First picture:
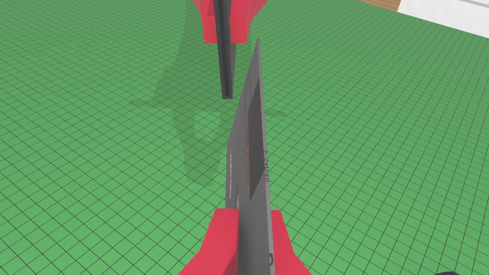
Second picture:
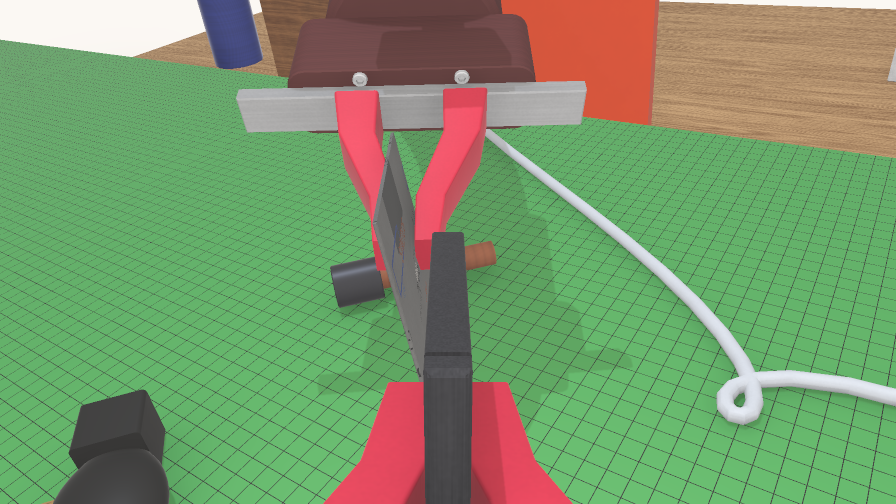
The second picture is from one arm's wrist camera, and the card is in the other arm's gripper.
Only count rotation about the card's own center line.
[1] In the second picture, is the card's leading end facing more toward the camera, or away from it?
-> toward

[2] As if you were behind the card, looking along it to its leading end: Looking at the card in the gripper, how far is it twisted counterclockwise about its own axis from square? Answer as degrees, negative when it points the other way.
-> -12

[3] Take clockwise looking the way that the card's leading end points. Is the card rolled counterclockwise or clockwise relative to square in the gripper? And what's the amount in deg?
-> clockwise, 12°
